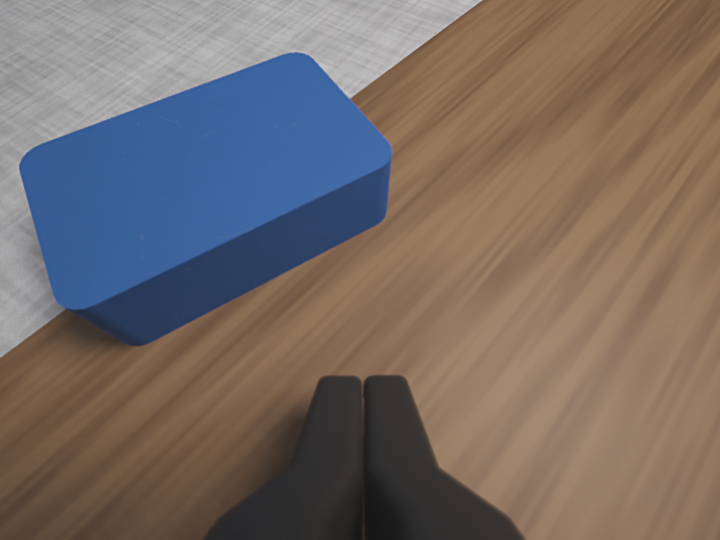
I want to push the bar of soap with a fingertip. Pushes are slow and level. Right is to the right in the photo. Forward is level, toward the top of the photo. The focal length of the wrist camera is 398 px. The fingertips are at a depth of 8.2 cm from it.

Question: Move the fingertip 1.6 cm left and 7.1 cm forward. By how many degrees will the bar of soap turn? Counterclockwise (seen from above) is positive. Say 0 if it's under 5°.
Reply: 33

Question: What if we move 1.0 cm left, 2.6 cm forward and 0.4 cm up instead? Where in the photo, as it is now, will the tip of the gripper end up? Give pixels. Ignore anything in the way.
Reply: (318, 294)

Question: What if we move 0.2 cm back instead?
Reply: (362, 426)
